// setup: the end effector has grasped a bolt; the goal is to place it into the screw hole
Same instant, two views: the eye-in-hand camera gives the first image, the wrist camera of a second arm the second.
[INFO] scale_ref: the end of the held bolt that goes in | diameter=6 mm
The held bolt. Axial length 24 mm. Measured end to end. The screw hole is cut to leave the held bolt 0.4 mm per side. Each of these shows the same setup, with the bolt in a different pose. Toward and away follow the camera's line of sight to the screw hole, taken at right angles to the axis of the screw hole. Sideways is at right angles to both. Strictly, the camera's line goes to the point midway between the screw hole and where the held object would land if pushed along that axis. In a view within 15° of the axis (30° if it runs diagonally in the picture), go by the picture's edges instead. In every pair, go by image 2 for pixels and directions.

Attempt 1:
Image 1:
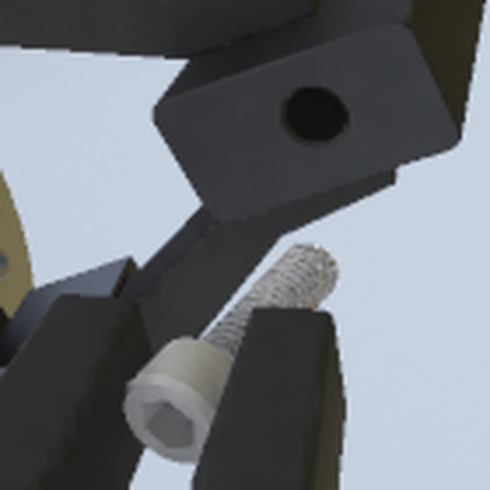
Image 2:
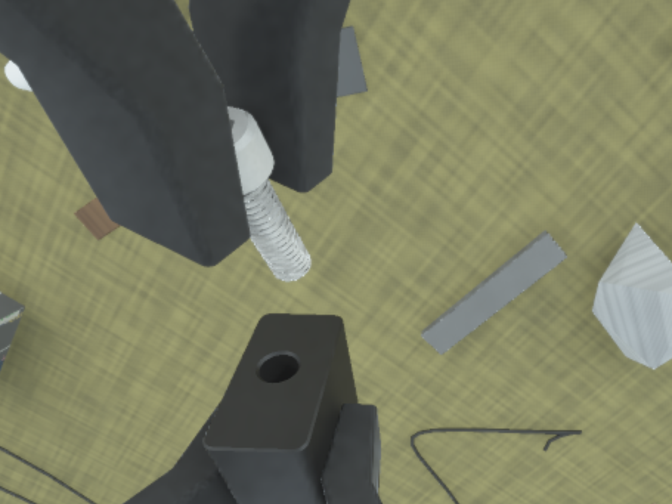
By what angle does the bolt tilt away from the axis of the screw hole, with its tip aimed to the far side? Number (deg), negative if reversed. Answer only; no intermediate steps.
+13

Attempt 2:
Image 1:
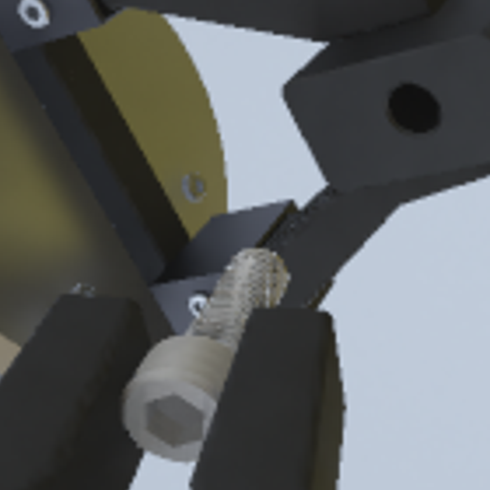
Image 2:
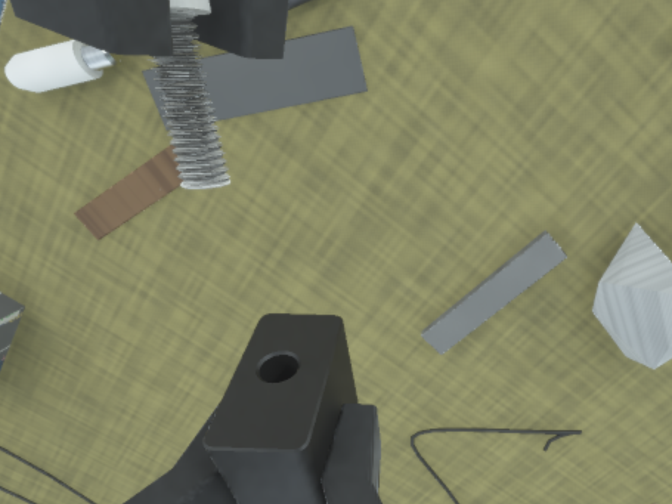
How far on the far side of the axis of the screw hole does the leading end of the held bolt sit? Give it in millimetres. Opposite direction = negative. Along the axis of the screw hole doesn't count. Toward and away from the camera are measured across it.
-0.9
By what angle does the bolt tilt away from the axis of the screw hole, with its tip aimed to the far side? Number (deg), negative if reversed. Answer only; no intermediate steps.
-14

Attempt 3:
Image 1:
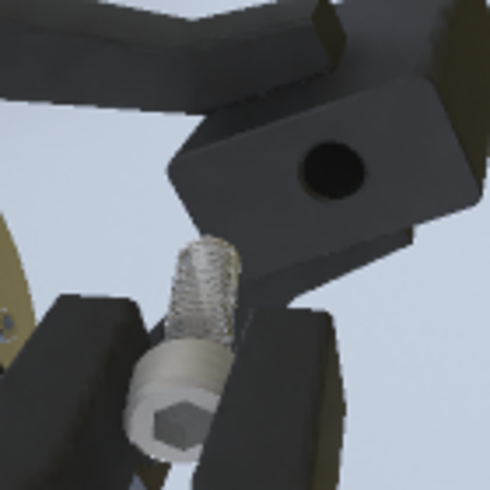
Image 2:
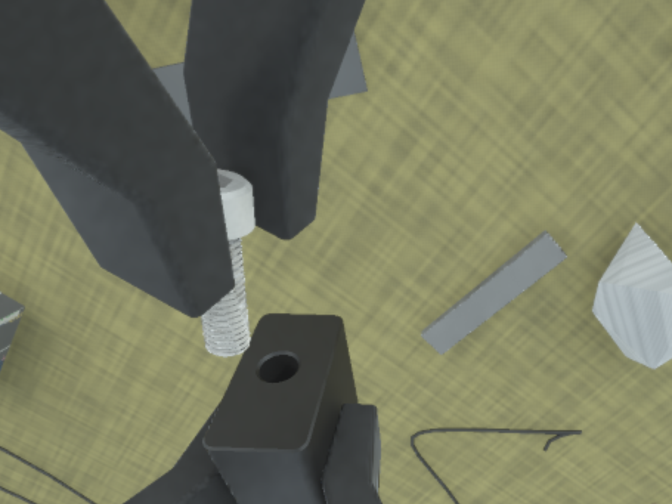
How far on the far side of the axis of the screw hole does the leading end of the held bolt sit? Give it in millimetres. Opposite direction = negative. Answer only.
-7.9
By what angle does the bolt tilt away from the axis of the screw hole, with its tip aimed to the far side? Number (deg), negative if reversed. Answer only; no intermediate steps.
-3
